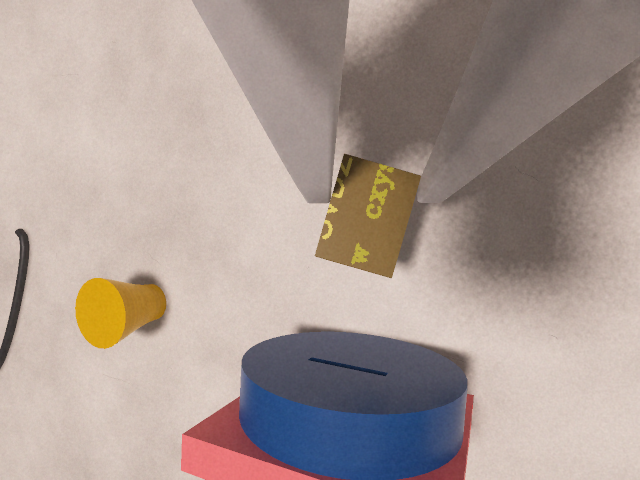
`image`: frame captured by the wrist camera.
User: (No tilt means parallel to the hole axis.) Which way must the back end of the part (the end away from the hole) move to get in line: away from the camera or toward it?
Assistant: Toward it

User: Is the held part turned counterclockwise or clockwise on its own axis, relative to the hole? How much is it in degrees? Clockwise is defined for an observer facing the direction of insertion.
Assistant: Counterclockwise, 24°

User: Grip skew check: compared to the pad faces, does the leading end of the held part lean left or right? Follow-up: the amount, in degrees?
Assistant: Left, 16°
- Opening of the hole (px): (346, 366)
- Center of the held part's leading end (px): (352, 267)
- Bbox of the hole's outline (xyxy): [307, 357, 388, 376]
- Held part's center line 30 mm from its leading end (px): (380, 171)
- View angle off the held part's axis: 89°
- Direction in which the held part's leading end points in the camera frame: [-0.28, 0.96, 0.00]
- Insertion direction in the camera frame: [-0.06, 1.00, 0.07]
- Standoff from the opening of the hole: 30.5 mm
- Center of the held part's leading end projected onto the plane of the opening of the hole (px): (346, 366)
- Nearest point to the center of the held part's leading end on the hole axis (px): (352, 267)
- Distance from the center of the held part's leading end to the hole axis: 0.0 mm
